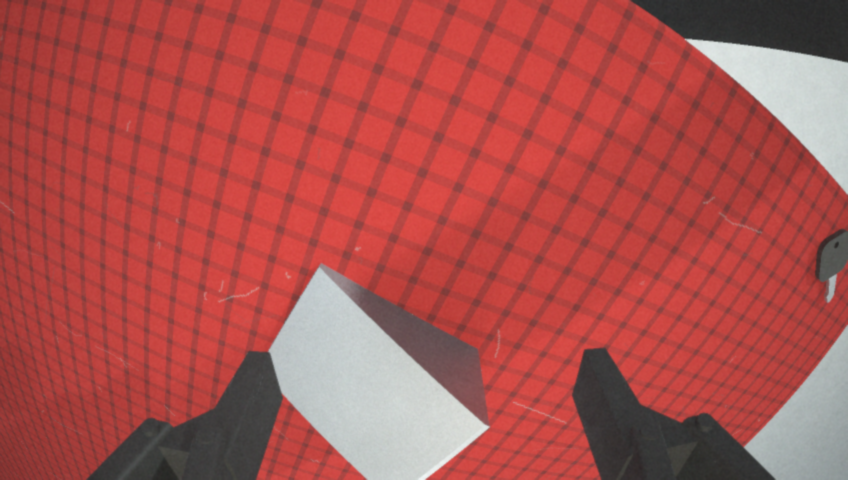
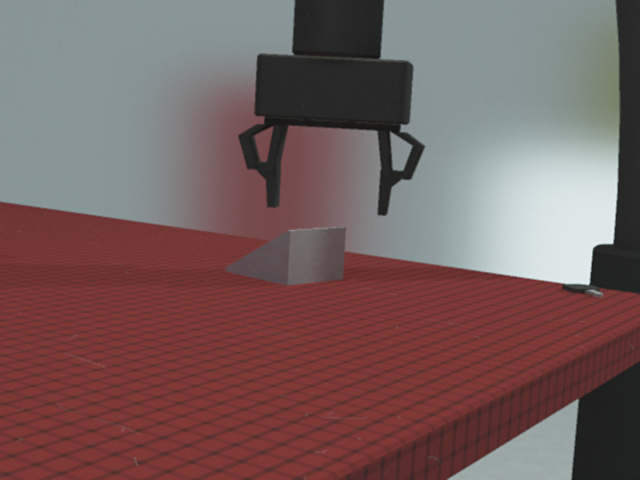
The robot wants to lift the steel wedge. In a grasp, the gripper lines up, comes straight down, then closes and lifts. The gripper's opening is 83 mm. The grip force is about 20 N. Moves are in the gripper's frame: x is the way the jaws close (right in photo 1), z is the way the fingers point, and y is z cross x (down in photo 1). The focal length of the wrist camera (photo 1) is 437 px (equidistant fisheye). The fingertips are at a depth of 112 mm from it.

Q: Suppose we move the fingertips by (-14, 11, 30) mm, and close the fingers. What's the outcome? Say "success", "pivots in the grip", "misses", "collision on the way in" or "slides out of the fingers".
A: slides out of the fingers
